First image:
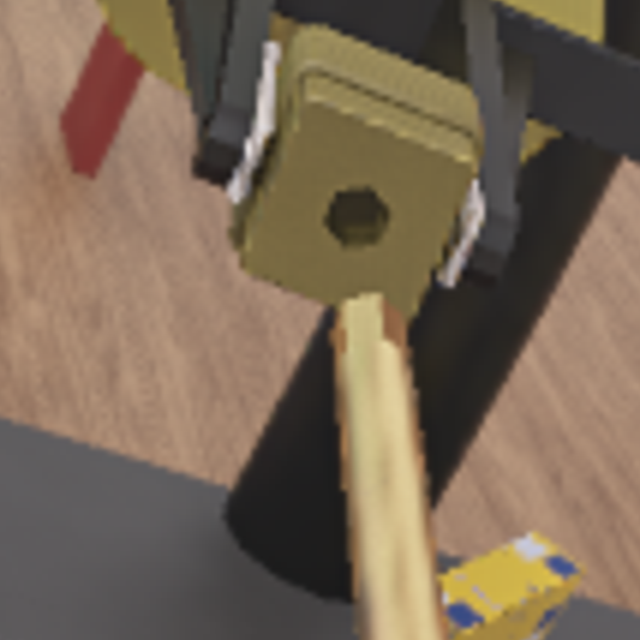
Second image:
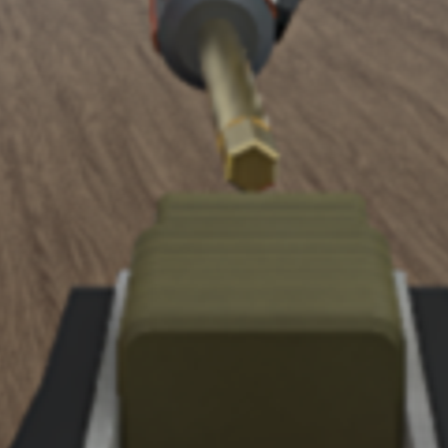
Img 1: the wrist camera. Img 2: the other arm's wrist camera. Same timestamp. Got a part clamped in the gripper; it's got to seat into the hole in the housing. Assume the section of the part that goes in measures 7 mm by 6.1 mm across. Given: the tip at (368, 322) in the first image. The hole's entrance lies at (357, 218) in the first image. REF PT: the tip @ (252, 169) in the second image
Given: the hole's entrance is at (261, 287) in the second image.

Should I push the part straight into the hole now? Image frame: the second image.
Not yet. Tilt the part's back end 5° to the right and 7° nearer to the camera, pivoting on its tip. Turn it 6° clockwise, as seen from its back end. Move the part 1.0 mm to the right and 0.8 mm nearer to the camera. Then push it straight in.
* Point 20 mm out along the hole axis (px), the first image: (359, 279)
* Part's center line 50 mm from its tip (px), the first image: (401, 624)
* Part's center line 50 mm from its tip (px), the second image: (225, 68)
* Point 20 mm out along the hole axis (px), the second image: (261, 198)
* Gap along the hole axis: 29.6 mm
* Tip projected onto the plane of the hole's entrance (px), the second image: (250, 295)
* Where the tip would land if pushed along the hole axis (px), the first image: (363, 228)
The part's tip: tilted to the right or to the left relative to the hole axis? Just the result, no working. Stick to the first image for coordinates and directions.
Left
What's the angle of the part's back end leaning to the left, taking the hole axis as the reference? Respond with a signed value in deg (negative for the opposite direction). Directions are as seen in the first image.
-2
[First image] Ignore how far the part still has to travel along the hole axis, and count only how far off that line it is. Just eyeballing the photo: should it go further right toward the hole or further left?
It should go further left.
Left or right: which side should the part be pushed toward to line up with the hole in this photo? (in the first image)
left
